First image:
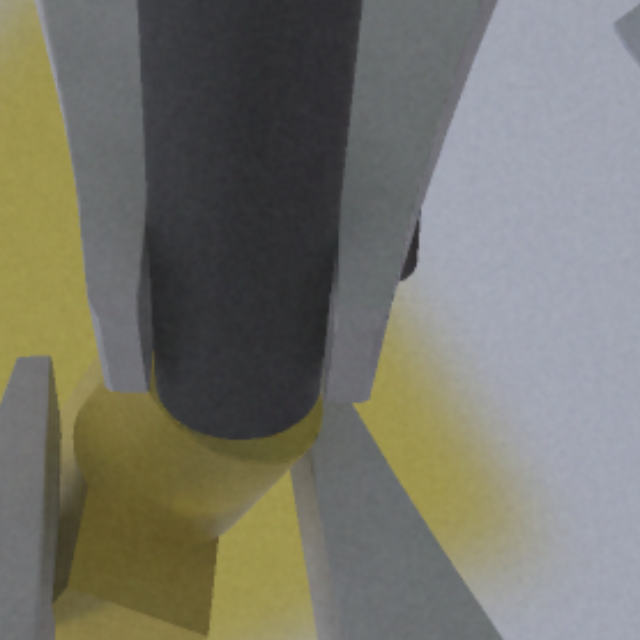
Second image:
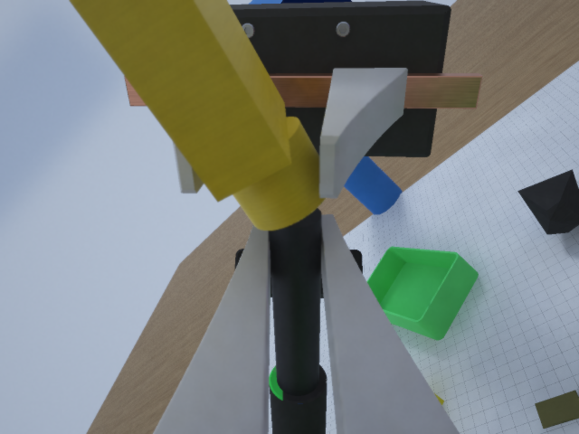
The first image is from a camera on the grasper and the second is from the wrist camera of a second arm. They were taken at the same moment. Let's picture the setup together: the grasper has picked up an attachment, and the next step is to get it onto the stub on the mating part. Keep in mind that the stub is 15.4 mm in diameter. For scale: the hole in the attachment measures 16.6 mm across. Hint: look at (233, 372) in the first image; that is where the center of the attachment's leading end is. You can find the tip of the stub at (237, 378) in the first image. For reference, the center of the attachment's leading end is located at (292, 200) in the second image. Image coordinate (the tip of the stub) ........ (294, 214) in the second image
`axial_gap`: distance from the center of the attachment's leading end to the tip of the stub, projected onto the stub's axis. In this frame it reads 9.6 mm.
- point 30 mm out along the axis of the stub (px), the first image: (232, 567)
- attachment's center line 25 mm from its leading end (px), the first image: (135, 491)
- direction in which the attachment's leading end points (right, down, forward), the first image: [0.44, -0.56, -0.70]
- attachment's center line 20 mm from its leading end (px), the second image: (250, 134)
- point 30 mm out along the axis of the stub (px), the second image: (292, 109)
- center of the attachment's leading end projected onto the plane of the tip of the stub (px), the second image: (292, 233)
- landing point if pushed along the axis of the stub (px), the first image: (235, 303)
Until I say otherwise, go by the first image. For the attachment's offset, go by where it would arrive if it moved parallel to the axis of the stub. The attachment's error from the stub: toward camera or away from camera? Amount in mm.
Away from camera, 10.6 mm.
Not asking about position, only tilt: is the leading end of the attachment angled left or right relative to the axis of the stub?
right
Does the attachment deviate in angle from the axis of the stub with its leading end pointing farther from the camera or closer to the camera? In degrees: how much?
4 degrees closer
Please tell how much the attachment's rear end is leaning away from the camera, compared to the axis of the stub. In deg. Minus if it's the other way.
4
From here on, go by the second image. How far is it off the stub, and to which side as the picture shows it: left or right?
0.7 mm to the left
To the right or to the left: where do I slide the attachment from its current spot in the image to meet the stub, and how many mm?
To the right, 0.7 mm
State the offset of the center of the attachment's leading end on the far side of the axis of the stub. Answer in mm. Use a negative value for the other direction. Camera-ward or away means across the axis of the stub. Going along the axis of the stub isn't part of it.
-10.6
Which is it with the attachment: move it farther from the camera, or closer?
Move it farther from the camera, 10.6 mm.
